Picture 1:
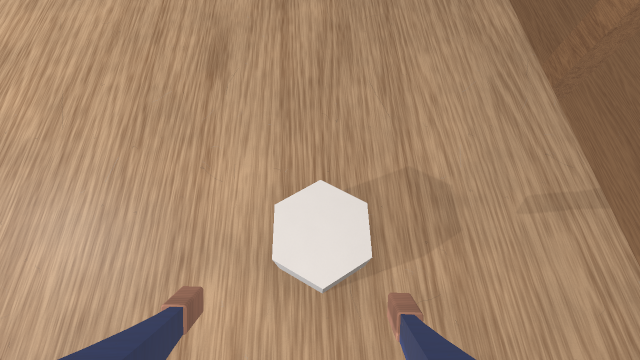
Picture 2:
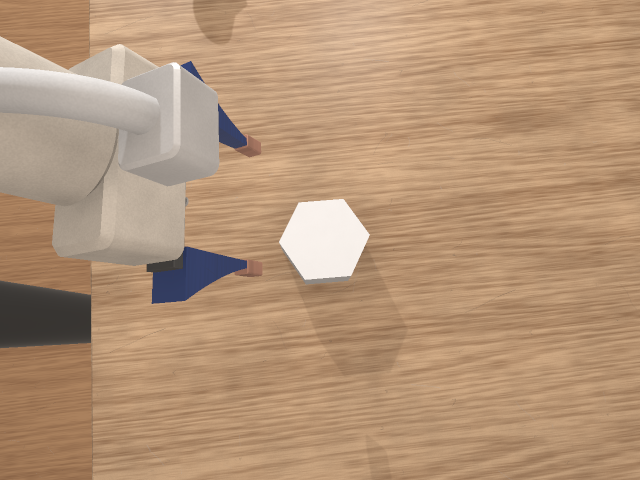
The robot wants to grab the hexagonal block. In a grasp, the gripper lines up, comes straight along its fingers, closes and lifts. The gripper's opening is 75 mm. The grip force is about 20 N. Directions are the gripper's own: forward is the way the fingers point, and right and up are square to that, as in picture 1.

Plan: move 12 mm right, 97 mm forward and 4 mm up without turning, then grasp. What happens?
It's held firmly, and lifts cleanly.
